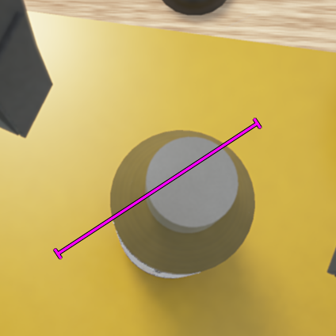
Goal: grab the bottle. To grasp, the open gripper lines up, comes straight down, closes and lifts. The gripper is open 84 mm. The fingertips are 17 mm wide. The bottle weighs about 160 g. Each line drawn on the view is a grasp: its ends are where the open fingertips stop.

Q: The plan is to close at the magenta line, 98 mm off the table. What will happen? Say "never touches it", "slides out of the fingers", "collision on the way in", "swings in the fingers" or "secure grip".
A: secure grip
